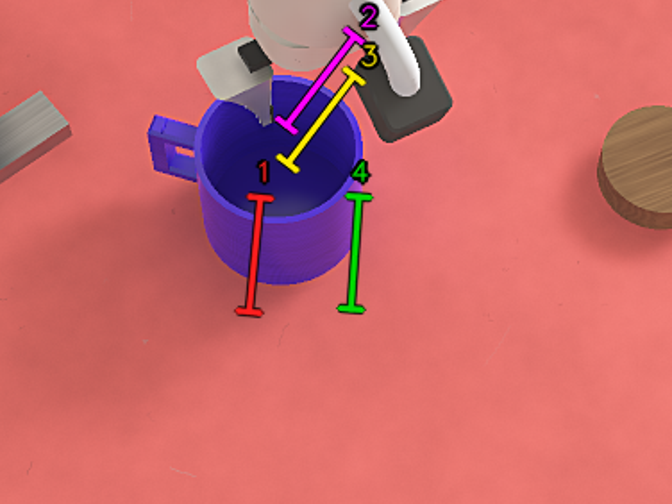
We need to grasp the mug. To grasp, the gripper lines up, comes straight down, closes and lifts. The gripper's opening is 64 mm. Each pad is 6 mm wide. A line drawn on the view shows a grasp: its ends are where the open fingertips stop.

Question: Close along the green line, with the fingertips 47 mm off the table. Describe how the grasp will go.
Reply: A finger hits the mug on the way in.
